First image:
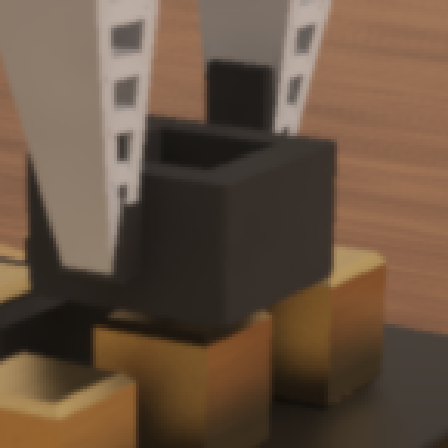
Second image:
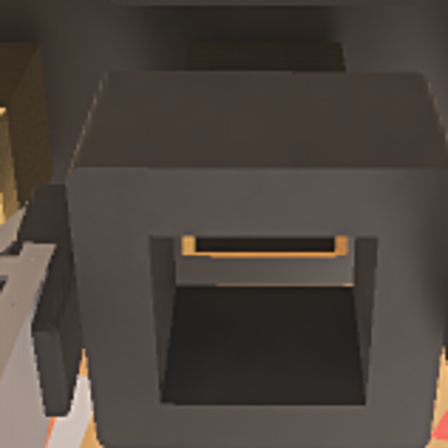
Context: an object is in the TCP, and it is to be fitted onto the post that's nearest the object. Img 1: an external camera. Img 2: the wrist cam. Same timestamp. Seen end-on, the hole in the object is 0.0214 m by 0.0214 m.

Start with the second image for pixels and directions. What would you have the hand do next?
It's lined up and straight, so guide it straight on.
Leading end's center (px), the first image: (183,284)
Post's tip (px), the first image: (183,311)
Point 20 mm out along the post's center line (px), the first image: (184,186)
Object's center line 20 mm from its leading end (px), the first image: (183,157)
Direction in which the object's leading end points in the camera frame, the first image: [-0.02, 0.90, 0.44]
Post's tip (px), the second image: (264,192)
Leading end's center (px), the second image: (264,211)
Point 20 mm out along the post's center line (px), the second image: (264,292)
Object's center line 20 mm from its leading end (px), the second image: (263,318)
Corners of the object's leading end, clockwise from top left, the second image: (99,69), (429,70), (407,331), (121,330)
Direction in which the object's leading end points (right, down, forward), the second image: [0.01, -0.37, 0.93]
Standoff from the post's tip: 4.5 mm
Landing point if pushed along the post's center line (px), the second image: (264,192)
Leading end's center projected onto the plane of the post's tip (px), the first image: (182,311)
